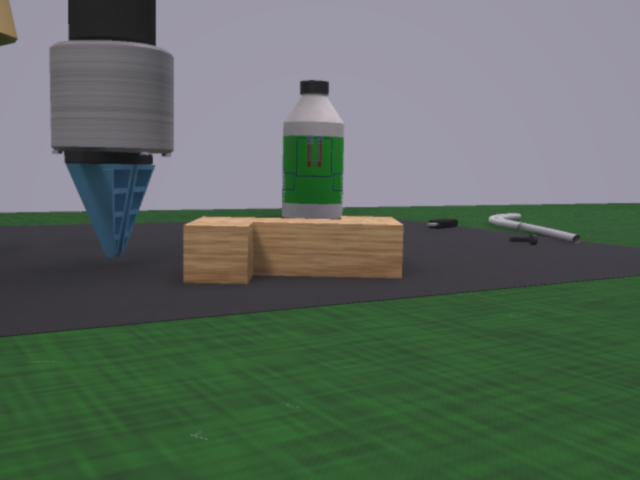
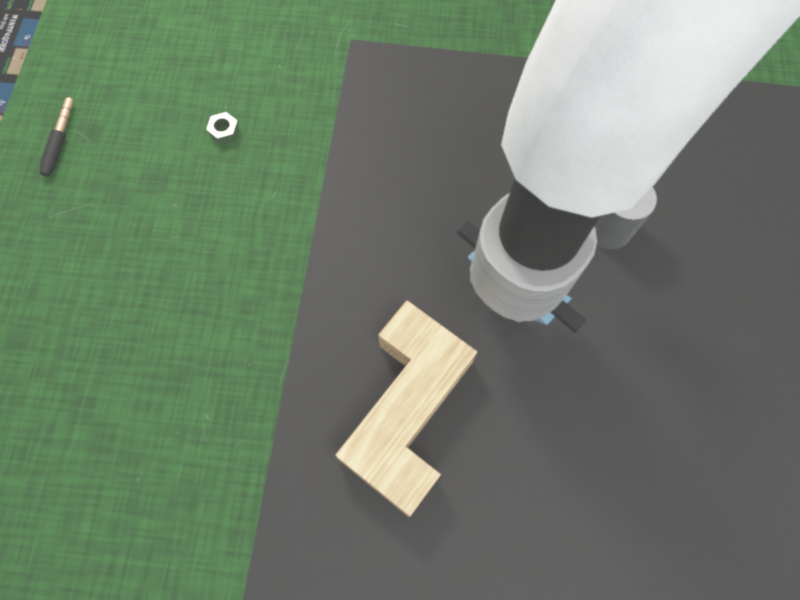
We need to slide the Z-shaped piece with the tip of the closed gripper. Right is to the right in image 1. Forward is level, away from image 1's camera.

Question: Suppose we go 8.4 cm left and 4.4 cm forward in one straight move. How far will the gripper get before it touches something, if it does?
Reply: About 7.6 cm
